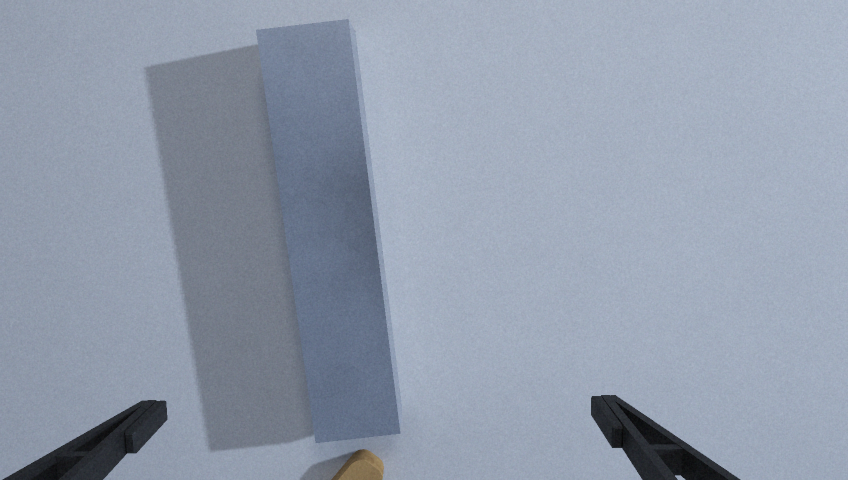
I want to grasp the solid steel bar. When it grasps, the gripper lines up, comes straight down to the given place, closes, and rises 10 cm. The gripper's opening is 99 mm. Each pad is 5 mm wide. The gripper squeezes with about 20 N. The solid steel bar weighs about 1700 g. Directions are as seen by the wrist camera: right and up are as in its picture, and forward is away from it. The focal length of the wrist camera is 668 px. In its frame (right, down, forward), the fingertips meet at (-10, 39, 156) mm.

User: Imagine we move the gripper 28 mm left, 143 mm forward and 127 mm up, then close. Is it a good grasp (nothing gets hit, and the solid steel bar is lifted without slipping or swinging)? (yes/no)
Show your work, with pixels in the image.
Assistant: Open fingertips: (228, 45) and (449, 43)
Their height above the table: 10 mm
Way in: clear.
The fingers overlap it by 21 mm from their tips.
Width at the pads: 38 mm
Once gripped, the pads press on it head-on.
Weight: about 1700 g
Center of mass: (335, 235), 86 mm horizontally from the middle of where it's gripped
That's more twist than the pads can resist.
Answer: no

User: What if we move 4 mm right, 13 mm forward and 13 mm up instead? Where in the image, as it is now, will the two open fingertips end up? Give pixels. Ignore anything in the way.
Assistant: (202, 345) and (593, 341)

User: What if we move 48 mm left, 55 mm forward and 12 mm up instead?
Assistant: (83, 326) and (395, 322)

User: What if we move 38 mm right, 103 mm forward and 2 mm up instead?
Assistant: (366, 336) and (621, 333)
